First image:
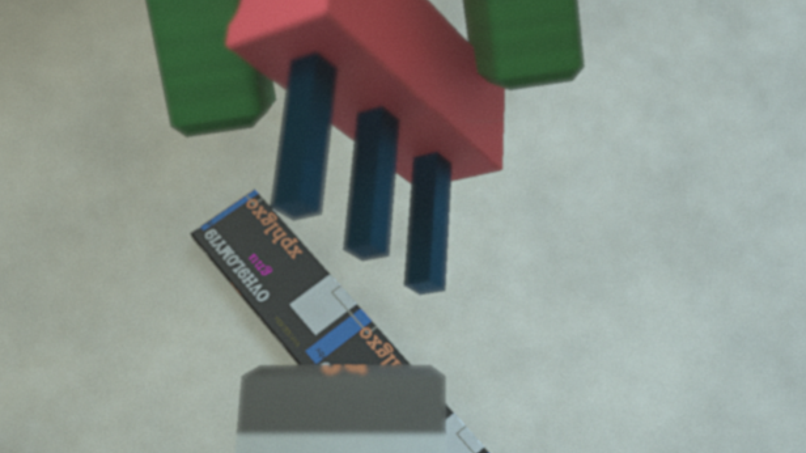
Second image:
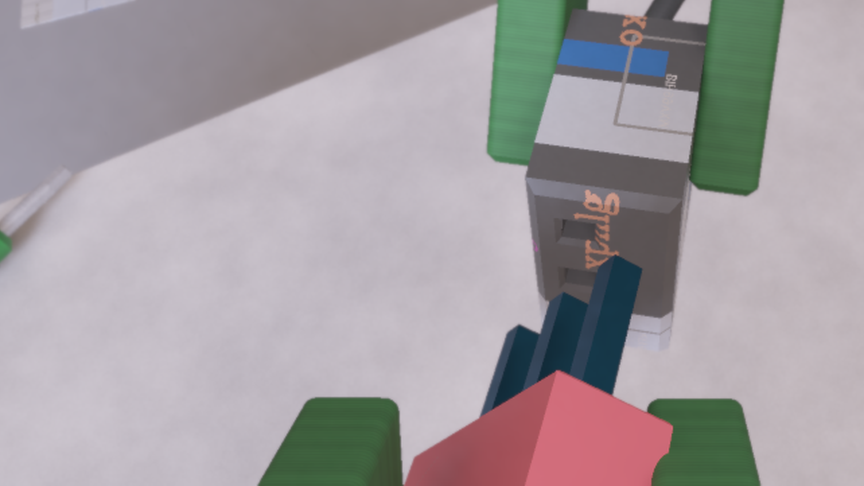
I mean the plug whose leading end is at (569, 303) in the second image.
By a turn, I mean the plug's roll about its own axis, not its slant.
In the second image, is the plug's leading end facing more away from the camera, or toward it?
Away
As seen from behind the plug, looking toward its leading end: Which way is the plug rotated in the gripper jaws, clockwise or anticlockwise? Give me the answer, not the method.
Clockwise
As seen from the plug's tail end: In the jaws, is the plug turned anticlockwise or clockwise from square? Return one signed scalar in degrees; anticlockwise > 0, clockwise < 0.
-31
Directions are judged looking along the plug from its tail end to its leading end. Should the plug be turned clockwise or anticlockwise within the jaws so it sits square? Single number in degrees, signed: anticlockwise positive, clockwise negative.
31
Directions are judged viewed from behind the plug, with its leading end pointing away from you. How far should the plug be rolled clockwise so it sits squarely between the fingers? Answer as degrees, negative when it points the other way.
-31
